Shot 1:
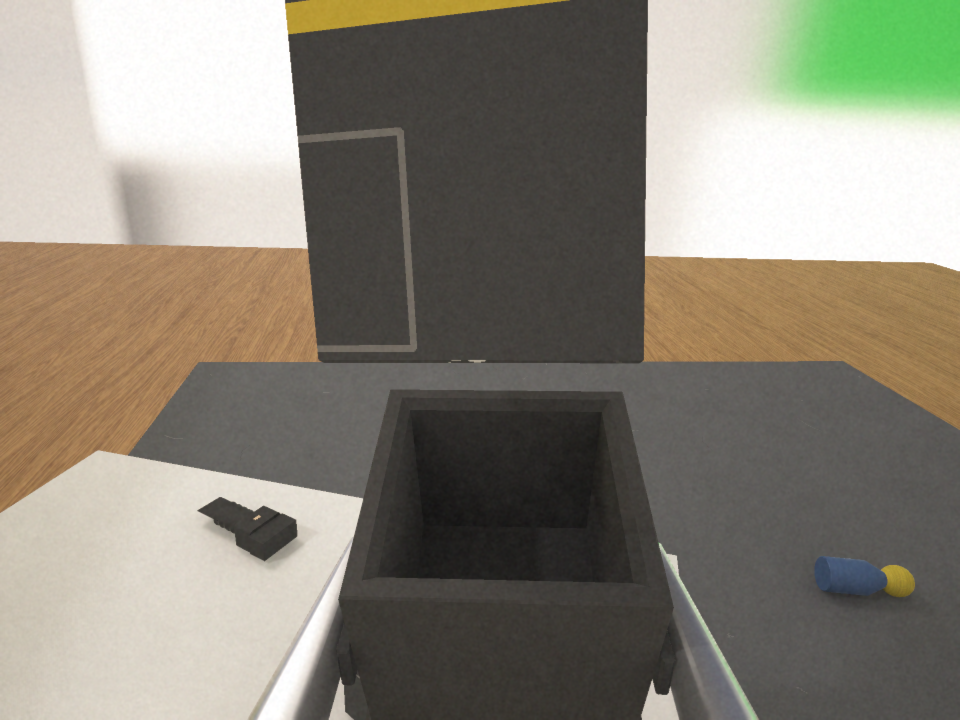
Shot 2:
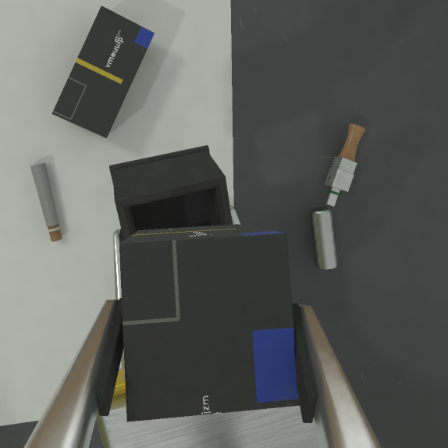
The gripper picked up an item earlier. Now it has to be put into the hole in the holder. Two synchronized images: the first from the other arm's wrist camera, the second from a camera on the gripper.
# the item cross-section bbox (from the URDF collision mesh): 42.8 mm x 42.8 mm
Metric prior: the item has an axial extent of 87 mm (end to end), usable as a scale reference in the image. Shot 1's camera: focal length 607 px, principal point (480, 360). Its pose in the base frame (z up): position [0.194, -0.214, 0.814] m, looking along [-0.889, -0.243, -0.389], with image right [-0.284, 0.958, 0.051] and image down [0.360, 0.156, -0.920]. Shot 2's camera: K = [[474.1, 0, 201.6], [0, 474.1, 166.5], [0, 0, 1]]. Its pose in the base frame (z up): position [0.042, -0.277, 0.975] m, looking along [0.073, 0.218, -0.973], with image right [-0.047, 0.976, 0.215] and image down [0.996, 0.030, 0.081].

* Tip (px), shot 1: (500, 336)
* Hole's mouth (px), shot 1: (504, 476)
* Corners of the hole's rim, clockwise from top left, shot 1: (409, 403), (602, 405), (635, 576), (375, 570)
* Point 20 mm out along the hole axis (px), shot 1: (505, 398)
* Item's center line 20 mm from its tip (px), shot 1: (496, 210)
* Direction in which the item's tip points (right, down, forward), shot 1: [0.04, 0.98, 0.19]
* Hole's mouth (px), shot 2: (180, 238)
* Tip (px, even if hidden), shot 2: (191, 277)
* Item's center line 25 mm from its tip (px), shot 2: (194, 286)
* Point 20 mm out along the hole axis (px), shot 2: (187, 258)
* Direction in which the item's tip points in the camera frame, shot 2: [-0.08, 0.09, 0.99]
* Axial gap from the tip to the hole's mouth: 33.9 mm
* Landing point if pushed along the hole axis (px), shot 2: (179, 240)
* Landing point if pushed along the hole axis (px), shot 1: (500, 480)
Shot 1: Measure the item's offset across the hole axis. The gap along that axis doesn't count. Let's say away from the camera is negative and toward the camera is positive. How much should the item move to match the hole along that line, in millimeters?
-1.1 mm
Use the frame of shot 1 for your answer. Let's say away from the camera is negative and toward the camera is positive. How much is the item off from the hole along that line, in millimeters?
+1.1 mm
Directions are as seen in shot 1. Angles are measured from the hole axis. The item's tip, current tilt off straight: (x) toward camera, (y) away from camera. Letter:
x
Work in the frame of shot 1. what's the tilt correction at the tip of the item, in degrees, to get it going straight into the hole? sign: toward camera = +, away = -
-25°
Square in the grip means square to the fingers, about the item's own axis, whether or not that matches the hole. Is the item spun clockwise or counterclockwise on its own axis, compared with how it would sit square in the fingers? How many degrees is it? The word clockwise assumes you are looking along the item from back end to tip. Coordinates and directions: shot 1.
Counterclockwise, 5 deg
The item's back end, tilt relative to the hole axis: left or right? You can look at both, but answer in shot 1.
Left
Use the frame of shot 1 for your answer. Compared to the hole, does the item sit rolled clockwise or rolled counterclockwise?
Clockwise
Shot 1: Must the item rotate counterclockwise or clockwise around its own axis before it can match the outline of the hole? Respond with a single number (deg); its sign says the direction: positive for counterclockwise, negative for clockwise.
9
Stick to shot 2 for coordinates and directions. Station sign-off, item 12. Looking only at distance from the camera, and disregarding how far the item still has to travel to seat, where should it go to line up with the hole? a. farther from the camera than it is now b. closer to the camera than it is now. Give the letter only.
b
